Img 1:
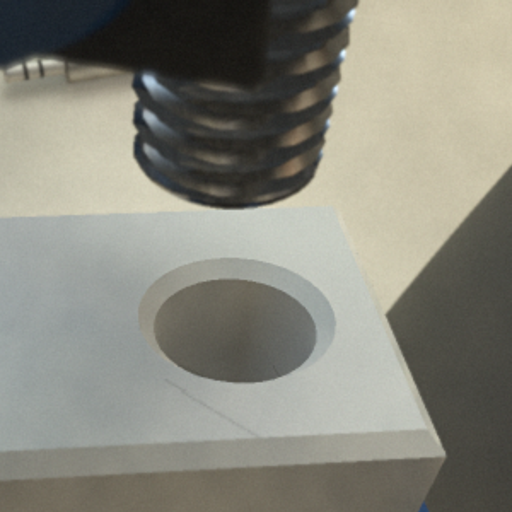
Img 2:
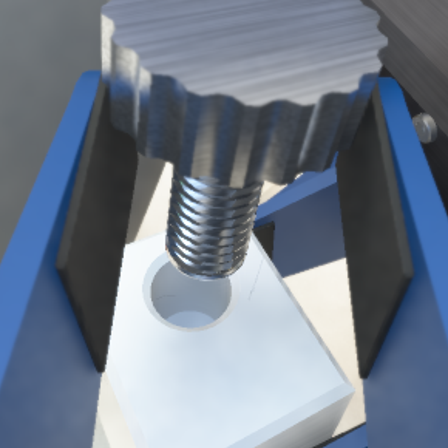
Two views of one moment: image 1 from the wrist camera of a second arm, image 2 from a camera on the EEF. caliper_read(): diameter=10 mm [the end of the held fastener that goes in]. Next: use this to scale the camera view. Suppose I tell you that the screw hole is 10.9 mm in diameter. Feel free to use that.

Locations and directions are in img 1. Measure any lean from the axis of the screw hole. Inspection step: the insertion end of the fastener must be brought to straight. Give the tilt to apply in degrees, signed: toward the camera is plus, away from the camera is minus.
4.8°
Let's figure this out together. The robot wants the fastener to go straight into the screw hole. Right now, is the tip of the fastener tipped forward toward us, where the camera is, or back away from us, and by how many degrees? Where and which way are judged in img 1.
Back away from us, 4.8 degrees.
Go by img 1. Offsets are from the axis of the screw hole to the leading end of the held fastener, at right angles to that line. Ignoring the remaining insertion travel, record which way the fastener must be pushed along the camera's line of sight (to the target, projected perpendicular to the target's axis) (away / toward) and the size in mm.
Away, 1 mm
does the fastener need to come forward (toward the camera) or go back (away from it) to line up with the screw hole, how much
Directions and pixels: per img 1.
back, 1 mm
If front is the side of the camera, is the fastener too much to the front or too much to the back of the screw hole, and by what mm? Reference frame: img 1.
Too much to the front, 1 mm.
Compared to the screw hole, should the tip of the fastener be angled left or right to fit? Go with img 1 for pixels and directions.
Right.
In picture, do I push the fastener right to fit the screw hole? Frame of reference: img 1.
Yes
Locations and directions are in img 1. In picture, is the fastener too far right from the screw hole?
No
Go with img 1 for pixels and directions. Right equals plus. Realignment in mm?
2 mm
